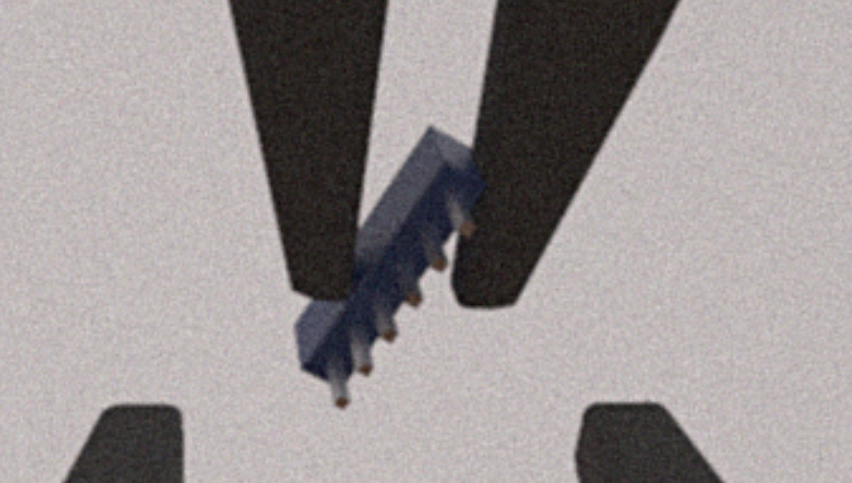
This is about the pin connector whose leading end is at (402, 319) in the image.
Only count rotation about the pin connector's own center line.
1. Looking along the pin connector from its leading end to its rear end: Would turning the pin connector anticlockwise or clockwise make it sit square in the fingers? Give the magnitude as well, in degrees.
Anticlockwise, 26 degrees
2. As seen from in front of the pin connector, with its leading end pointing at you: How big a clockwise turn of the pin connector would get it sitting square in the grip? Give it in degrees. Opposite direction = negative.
-26
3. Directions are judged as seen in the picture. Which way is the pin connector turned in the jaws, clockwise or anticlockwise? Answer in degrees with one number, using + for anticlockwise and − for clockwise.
-26
